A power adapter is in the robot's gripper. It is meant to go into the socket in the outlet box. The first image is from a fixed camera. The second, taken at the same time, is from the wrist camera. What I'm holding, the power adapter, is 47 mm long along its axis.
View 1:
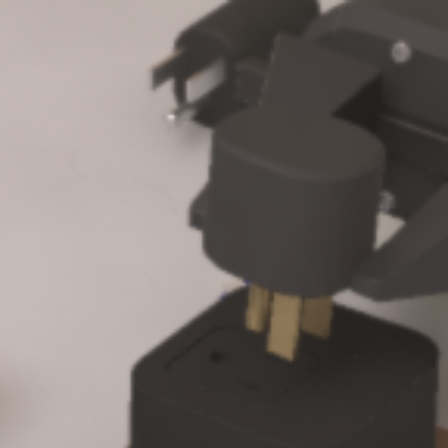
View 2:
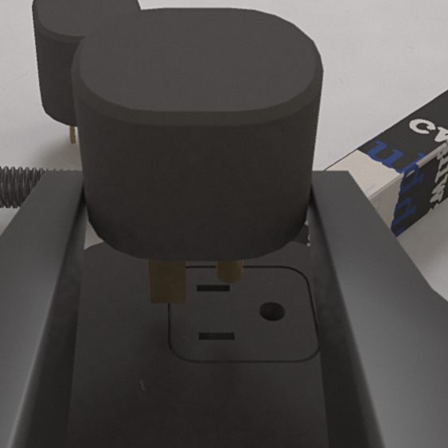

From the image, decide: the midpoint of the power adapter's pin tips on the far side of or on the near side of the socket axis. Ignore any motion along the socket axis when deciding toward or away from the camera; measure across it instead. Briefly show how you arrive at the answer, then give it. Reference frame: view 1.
View 1: lower end at (279, 336), socket at (243, 364)
View 2: lower end at (197, 275), socket at (241, 311)
Let g be the gap along the axis, d the offset away from view 1's camera, and s the offset to the right in view 1
s ≈ 7.7 mm
In view 1 it looks 6.1 mm out along the axis: 0.86 g + 0.52 d = 6.1
In view 2 it looks 5.7 mm out along the axis: 0.7 g - 0.54 d - 0.46 s = 5.7
Solving: g = 9.8 mm, d = -4.4 mm
Final answer: near side
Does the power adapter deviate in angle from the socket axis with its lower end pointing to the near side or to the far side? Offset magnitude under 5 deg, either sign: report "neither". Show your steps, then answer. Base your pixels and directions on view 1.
If it were straight, the power adapter would be seen about 59° from end-on
It's seen about 61° from end-on
Its rear end leans 61 - 59 = 2° to the far side, so its lower end points to the near side
Final answer: neither
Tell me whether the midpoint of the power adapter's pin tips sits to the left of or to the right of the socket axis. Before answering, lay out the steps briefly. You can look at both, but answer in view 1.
Lower end at (279, 336), socket at (243, 364)
Gap along the axis ≈ 9.8 mm
Pushed straight in, it lands at (277, 376)
Its miss has a component of 34.9 px right
Scale that way ≈ 4.56 px/mm
Offset = 34.9 / 4.56 = 7.7 mm
Final answer: right
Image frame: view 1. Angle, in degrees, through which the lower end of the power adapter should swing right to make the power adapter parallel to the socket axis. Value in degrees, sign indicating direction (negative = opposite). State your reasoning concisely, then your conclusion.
Lower end at (279, 336)
30 mm back along its center line: (291, 211)
If it were straight, that would be at (283, 213)
The difference has a component of 8.8 px right
At about 4.65 px/mm, that's 8.8 / 4.65 = 1.9 mm
Its rear end leans asin(1.9 / 30) = 4° that way, so its lower end points left
Final answer: +4
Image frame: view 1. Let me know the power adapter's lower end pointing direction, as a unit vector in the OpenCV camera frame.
[-0.11, 0.96, 0.25]
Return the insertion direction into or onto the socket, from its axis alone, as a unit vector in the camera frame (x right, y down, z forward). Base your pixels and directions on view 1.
[-0.04, 0.96, 0.29]
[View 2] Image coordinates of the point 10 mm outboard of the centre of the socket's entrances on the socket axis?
(245, 273)
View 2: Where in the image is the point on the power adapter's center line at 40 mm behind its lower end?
(197, 96)
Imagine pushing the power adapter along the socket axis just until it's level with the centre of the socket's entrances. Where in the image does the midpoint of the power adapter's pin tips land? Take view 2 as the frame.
(195, 312)
